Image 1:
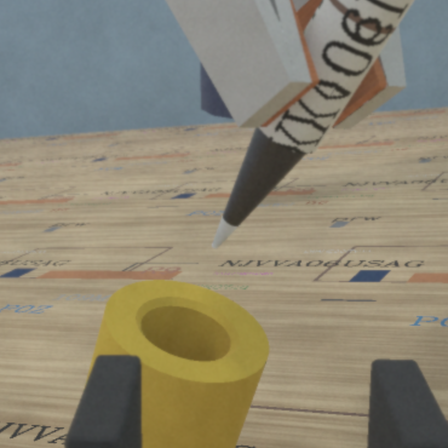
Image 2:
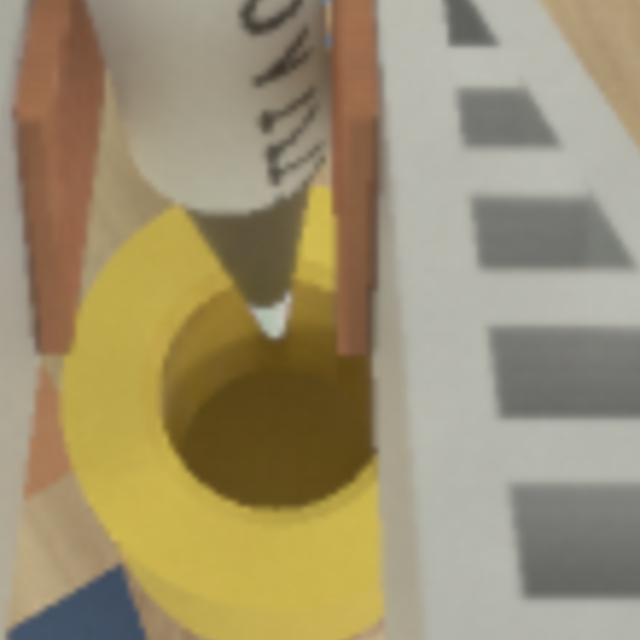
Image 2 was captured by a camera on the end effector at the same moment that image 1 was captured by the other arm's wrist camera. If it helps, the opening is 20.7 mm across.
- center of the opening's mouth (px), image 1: (187, 327)
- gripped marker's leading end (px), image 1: (214, 246)
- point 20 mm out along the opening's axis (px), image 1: (211, 251)
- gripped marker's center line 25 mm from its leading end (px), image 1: (270, 157)
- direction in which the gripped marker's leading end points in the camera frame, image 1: [-0.43, 0.72, 0.54]
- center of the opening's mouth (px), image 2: (275, 388)
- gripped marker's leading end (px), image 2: (274, 329)
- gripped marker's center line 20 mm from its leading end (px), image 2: (249, 206)
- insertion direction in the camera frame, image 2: [0.00, 0.34, 0.94]
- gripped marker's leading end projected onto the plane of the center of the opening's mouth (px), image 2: (275, 382)
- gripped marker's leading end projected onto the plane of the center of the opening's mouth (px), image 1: (189, 329)

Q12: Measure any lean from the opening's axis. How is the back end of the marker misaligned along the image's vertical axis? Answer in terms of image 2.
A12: Tilted up

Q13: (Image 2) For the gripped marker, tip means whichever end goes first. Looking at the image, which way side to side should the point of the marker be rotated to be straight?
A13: Left

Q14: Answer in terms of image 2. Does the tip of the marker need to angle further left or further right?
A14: Further left

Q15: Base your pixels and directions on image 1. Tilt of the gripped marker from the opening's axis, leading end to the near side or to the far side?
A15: far side
